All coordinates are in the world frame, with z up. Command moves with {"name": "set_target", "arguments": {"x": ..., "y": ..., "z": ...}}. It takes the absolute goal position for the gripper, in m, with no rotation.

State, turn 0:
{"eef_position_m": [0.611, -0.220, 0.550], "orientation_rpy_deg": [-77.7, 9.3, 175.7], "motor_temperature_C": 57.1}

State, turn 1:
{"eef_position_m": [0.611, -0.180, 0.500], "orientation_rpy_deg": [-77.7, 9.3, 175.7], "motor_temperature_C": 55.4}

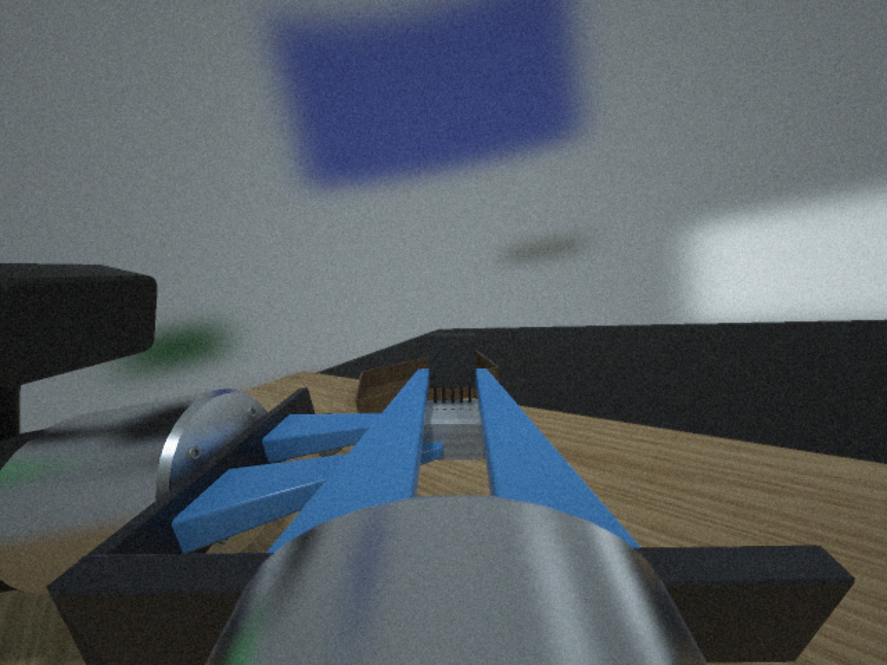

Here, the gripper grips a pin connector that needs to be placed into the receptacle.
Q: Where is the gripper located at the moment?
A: [0.611, -0.180, 0.500]
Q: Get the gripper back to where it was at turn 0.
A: {"name": "set_target", "arguments": {"x": 0.611, "y": -0.220, "z": 0.550}}
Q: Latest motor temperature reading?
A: 55.4 C
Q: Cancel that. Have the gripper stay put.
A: {"name": "set_target", "arguments": {"x": 0.611, "y": -0.180, "z": 0.500}}
